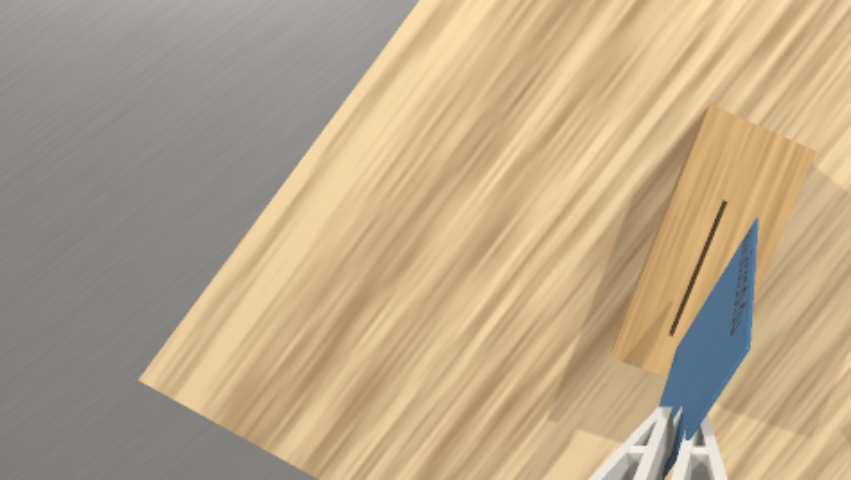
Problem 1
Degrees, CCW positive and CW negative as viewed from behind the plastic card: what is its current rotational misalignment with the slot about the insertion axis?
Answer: -7.1°
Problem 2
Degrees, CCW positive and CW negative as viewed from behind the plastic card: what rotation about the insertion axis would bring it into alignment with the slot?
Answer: 7.1°
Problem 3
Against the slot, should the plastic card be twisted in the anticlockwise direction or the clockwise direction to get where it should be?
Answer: anticlockwise
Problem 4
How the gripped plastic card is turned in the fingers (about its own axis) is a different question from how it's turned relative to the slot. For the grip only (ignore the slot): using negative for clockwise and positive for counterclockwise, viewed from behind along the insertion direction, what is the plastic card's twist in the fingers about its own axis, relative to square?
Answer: -30.0°
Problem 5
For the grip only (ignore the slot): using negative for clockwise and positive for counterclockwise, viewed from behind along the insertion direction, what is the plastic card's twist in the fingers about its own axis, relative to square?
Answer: -30.0°
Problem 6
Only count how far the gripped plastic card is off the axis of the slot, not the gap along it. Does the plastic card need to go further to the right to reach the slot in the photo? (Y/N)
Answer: N
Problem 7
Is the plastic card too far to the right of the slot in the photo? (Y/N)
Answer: Y
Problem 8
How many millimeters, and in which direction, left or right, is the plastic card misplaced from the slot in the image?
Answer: 5 mm, right
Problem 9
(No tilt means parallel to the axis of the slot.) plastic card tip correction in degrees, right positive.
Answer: -9.4
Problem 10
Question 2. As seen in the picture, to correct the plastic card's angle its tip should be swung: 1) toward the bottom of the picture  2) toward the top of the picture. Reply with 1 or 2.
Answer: 1
